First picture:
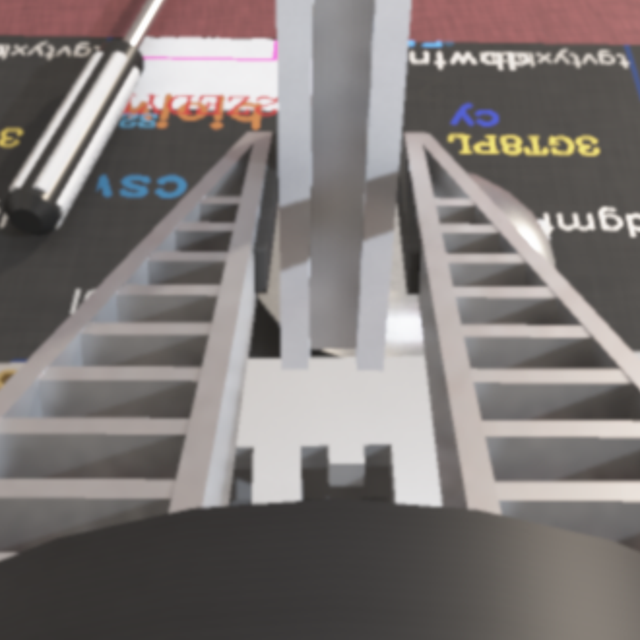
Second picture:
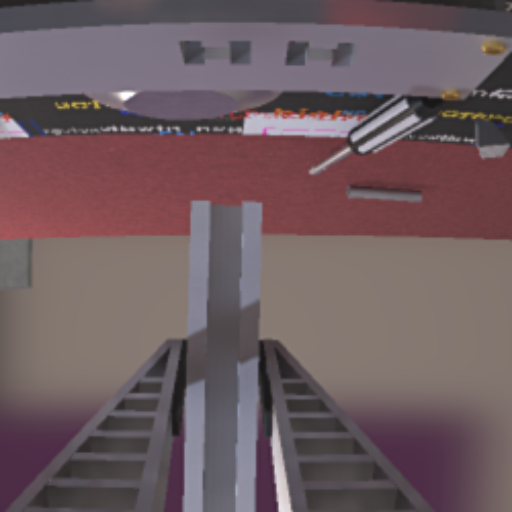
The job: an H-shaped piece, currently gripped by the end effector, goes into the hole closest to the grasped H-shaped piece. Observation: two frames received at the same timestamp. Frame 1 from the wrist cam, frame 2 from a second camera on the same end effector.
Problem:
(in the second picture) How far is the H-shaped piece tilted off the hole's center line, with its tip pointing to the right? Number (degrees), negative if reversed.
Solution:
+1
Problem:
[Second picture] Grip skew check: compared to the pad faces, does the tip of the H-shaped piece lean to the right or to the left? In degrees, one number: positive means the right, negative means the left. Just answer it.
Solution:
+1
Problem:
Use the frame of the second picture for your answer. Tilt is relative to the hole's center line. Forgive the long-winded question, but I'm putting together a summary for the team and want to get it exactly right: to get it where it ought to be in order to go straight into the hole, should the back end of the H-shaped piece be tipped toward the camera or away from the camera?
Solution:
Away
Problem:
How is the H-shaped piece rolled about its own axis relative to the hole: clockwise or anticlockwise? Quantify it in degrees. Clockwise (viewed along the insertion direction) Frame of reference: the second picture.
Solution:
2 deg clockwise
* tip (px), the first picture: (332, 330)
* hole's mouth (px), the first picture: (347, 482)
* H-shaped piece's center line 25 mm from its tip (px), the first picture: (336, 217)
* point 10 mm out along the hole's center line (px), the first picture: (348, 446)
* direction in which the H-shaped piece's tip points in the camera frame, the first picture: [-0.03, 0.74, 0.67]
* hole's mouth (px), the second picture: (216, 53)
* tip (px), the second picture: (226, 208)
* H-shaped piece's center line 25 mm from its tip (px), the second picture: (223, 316)
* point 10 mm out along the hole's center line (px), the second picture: (215, 91)
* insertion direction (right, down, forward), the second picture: [0.01, -1.00, -0.06]
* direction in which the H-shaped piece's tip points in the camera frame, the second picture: [0.02, -1.00, 0.00]
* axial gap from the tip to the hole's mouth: 38.5 mm
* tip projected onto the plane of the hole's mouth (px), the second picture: (227, 53)
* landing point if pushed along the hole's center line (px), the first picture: (332, 483)
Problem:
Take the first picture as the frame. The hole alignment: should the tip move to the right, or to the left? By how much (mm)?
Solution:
2.8 mm right
